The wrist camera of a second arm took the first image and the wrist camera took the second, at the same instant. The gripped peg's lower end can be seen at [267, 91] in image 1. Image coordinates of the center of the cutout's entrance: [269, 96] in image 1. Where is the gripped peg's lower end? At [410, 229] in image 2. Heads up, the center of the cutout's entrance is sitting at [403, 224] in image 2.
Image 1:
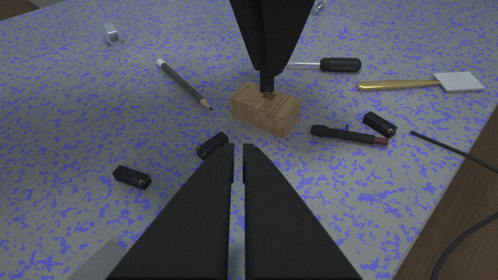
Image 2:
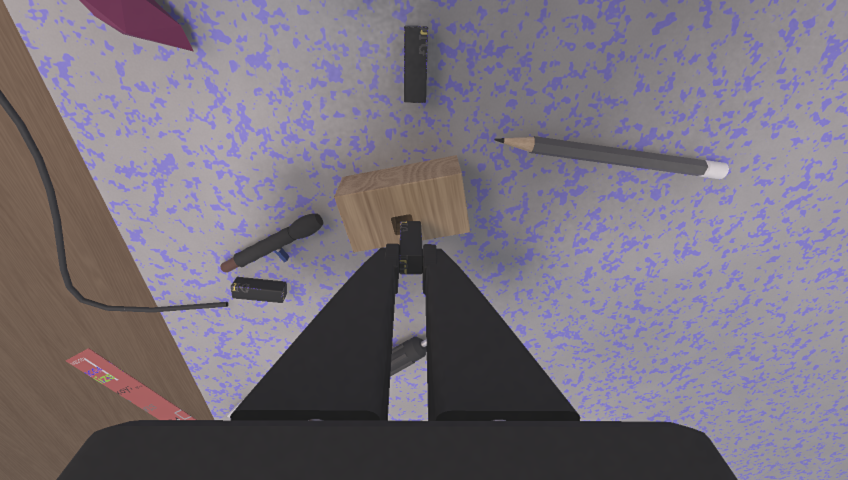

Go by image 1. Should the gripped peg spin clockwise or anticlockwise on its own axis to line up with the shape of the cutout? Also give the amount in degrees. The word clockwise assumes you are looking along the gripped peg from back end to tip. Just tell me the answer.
anticlockwise, 13 degrees
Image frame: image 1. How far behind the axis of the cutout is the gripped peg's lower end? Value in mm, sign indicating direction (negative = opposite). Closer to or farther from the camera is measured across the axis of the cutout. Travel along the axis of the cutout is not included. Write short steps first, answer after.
Image 1: tip at [267, 91], cutout at [269, 96]
Image 2: tip at [410, 229], cutout at [403, 224]
Let g be the gap along the axis, d the offset away from image 1's camera, and s the offset to the right in image 1
s ≈ -2.2 mm
In image 1 it looks 4.2 mm out along the axis: 0.79 g + 0.61 d = 4.2
In image 2 it looks 3.6 mm across the axis (right is positive): 0.71 d - 0.7 s = 3.6
Solving: g = 3.1 mm, d = 2.9 mm
So: 2.9
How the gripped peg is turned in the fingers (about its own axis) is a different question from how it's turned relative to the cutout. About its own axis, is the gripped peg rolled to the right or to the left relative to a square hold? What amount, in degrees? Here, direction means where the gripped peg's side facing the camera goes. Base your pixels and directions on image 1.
0 degrees
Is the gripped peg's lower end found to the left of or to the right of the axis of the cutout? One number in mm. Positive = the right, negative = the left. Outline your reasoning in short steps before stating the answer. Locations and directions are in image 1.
Tip at [267, 91], cutout at [269, 96]
Gap along the axis ≈ 3.2 mm
Pushed straight in, it lands at [267, 94]
Its miss has a component of 2.4 px to the left
Scale that way ≈ 1.09 px/mm
Offset = 2.4 / 1.09 = 2.2 mm
So: -2.2
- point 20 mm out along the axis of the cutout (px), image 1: [269, 77]
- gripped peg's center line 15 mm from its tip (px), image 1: [267, 77]
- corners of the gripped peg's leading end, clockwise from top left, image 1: [259, 91], [266, 87], [274, 91], [267, 95]
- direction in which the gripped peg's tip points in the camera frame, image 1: [0.04, 0.70, 0.71]
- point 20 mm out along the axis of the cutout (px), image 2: [401, 248]
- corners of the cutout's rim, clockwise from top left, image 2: [390, 217], [411, 213], [415, 232], [395, 235]
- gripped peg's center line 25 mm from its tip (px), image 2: [410, 260]
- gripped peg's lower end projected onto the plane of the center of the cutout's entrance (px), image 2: [410, 226]
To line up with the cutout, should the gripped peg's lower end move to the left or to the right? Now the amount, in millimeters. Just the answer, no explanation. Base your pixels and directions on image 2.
left, 3.6 mm
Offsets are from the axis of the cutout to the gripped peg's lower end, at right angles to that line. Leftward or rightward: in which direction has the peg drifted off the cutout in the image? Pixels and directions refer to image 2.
Rightward
